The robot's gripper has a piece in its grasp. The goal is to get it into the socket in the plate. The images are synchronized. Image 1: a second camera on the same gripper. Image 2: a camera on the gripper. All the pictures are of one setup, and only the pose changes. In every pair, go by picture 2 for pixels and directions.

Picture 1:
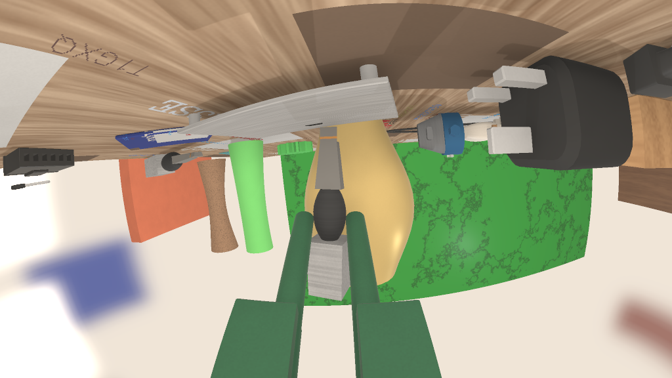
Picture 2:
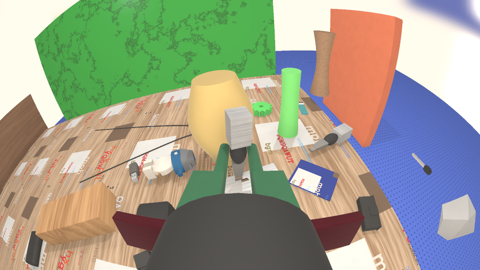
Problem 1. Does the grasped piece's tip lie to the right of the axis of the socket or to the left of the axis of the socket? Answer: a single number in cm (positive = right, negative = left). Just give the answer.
-0.7
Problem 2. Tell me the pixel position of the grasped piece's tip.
[238, 179]
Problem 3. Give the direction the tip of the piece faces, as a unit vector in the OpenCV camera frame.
[0.00, 0.78, 0.63]

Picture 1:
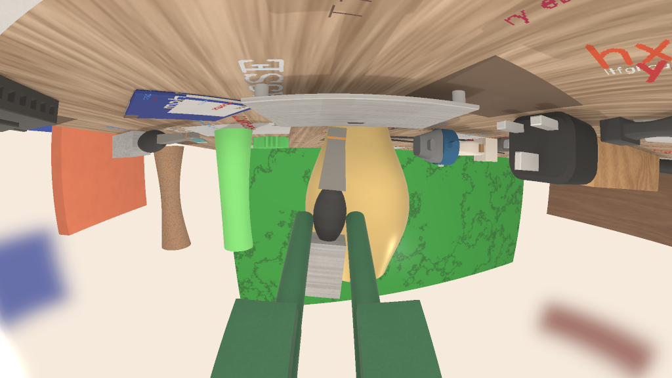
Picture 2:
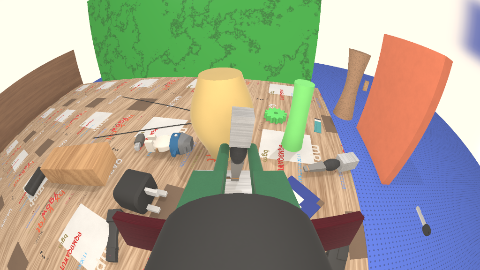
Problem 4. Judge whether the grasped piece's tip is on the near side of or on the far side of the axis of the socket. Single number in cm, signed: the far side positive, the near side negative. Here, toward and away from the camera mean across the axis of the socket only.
-0.7
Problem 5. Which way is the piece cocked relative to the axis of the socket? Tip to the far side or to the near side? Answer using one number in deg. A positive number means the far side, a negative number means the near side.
-1.3
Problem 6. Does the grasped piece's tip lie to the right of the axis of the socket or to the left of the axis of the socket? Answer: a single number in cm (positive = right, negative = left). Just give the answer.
0.9
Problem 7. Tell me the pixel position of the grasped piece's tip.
[234, 180]
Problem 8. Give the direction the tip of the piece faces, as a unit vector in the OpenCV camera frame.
[-0.09, 0.79, 0.60]

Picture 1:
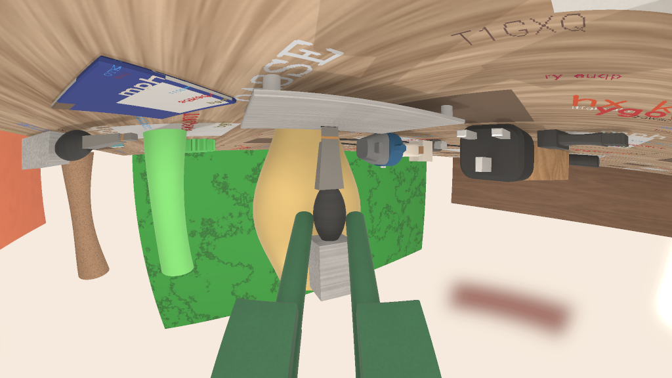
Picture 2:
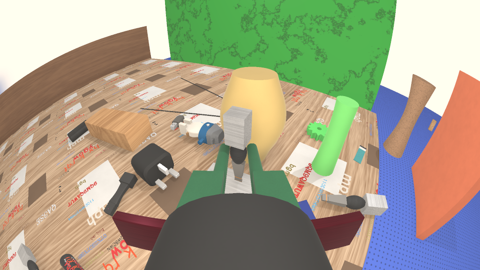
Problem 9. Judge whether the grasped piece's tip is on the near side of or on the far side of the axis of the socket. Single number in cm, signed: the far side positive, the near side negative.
0.0
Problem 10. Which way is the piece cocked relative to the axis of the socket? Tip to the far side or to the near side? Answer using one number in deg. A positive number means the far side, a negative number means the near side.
-0.2
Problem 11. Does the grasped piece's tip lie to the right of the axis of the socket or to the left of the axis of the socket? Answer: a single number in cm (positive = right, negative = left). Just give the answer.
0.0
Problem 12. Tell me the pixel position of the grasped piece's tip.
[238, 179]
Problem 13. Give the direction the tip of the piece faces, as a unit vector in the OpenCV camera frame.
[0.01, 0.78, 0.62]

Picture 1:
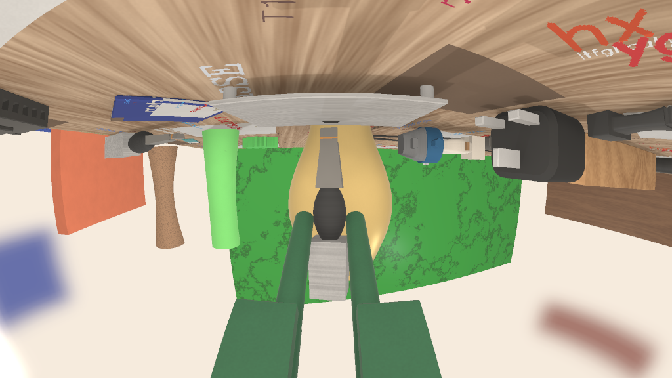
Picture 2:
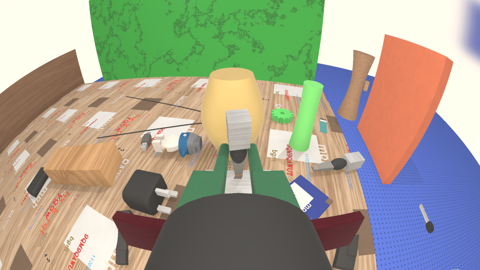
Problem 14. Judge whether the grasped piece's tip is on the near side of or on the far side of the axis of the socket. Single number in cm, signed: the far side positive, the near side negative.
-0.1
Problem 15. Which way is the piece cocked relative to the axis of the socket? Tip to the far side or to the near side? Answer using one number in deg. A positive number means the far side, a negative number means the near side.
5.5
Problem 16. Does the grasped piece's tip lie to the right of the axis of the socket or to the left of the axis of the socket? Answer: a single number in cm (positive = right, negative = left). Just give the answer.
0.1
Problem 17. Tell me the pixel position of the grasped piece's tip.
[238, 176]
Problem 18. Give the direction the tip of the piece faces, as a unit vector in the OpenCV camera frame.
[0.00, 0.71, 0.70]

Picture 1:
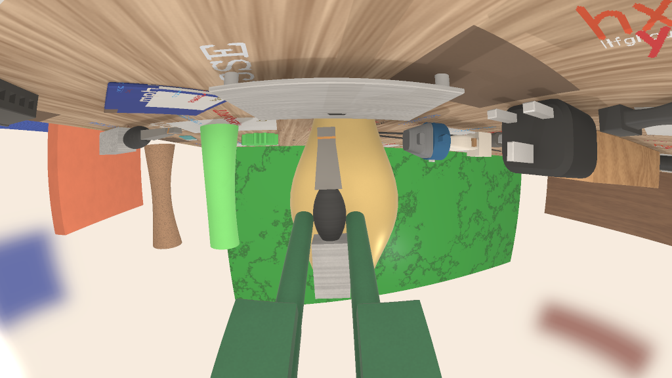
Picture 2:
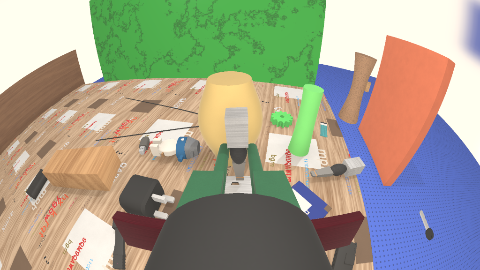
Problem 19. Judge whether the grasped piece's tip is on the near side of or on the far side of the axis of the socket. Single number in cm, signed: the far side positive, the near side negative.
0.1
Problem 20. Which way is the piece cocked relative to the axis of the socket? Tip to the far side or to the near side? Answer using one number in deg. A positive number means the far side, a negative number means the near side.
0.0
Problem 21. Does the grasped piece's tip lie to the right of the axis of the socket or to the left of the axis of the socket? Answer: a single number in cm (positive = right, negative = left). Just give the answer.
0.5
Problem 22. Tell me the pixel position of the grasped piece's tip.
[239, 179]
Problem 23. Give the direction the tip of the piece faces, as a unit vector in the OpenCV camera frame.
[0.04, 0.78, 0.63]
